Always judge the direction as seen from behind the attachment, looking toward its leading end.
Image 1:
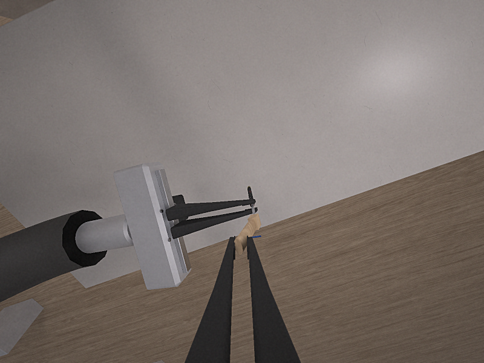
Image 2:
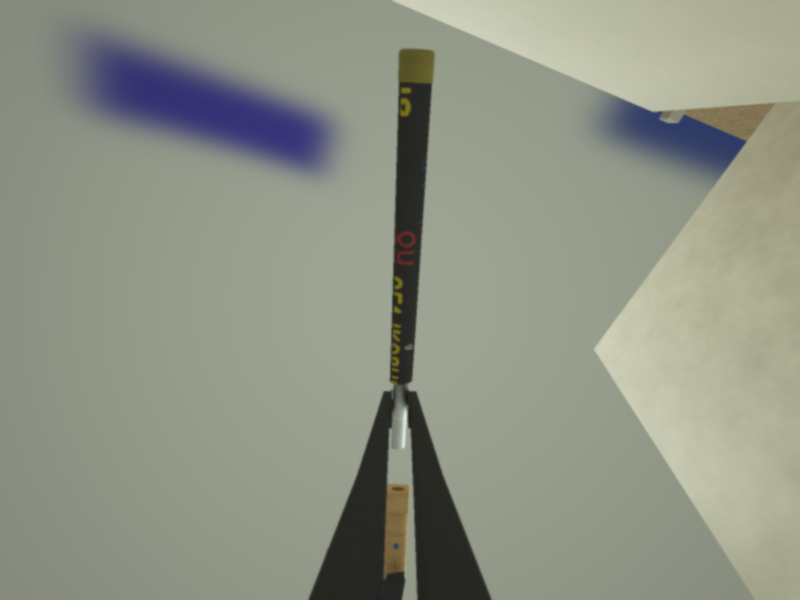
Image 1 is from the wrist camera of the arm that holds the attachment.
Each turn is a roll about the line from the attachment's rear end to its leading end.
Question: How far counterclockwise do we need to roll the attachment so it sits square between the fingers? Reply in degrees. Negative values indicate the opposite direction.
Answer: -15
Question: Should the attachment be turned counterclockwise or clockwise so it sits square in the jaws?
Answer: clockwise
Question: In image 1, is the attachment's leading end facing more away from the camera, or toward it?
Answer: away
